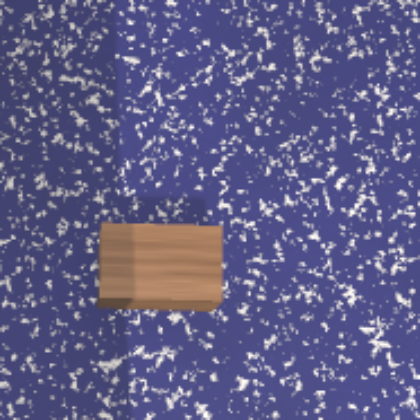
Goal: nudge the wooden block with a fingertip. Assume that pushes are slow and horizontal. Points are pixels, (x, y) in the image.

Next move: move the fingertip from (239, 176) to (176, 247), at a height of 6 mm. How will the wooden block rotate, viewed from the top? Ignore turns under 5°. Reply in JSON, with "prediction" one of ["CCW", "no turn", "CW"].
{"prediction": "CW"}
